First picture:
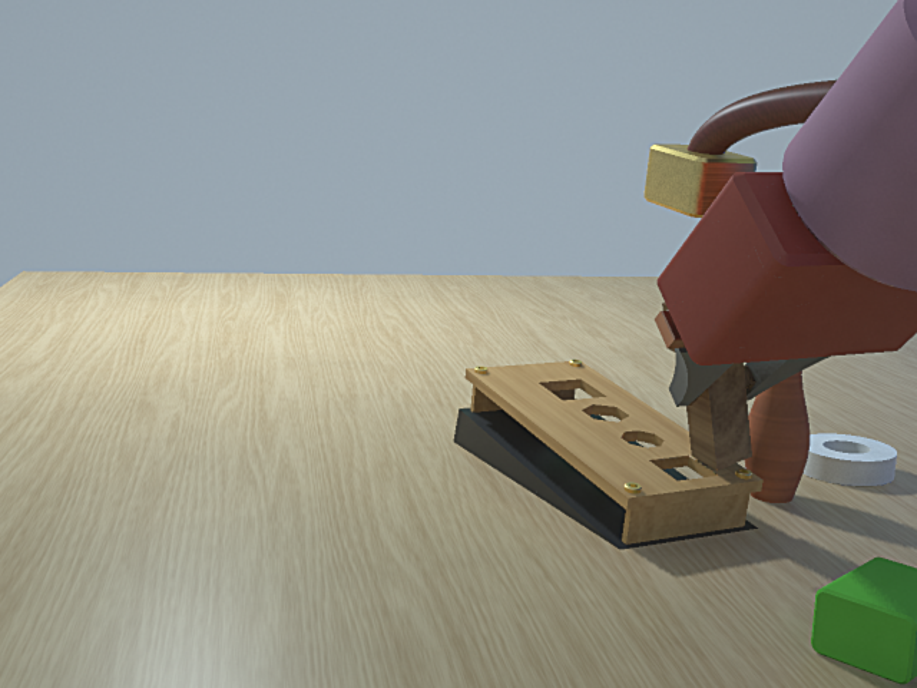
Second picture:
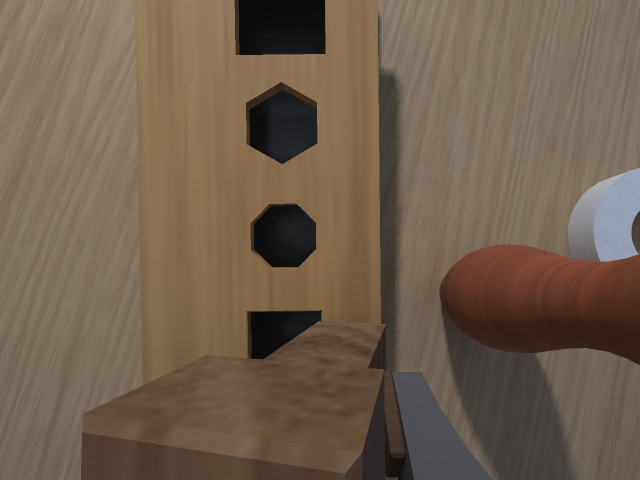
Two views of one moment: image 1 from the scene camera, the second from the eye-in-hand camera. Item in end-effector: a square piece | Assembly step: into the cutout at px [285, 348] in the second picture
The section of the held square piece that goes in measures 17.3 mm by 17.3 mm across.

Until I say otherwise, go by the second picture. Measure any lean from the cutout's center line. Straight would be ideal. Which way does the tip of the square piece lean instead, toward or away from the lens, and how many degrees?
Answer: Away from the lens, 3°
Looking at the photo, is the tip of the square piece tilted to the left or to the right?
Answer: To the right.
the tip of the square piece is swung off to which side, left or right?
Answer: right
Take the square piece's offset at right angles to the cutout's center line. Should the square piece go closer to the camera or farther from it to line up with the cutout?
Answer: Closer
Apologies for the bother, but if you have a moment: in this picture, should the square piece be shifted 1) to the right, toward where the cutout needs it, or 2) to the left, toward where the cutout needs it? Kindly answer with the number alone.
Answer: 2
